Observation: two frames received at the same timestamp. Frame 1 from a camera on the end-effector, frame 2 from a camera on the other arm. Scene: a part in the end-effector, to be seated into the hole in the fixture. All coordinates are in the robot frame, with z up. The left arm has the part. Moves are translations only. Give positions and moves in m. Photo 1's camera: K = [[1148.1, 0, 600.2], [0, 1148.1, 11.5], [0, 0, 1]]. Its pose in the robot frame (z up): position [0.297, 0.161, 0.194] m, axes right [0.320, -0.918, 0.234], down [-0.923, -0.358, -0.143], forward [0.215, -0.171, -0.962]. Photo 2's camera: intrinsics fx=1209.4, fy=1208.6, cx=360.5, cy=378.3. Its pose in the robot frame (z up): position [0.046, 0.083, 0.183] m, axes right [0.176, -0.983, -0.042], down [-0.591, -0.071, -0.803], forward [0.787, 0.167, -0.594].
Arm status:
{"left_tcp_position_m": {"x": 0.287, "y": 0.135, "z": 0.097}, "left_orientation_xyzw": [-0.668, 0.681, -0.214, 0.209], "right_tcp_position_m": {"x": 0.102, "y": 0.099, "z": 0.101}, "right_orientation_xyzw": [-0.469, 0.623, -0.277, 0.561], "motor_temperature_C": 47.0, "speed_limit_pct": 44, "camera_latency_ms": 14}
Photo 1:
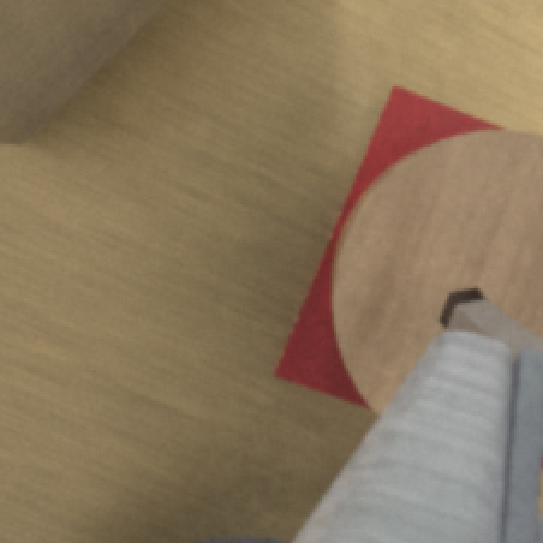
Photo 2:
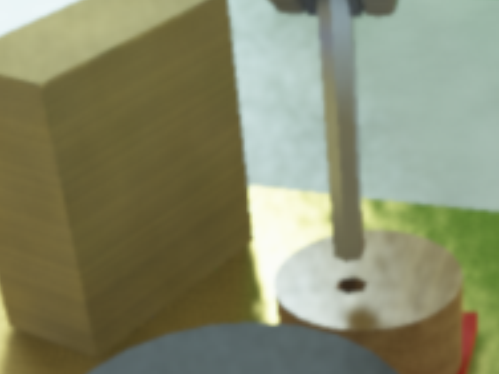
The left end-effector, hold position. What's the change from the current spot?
{"x": 0.000, "y": 0.000, "z": 0.000}

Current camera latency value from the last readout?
14 ms

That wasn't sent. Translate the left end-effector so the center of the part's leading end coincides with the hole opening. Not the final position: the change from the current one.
{"x": 0.001, "y": 0.000, "z": -0.009}
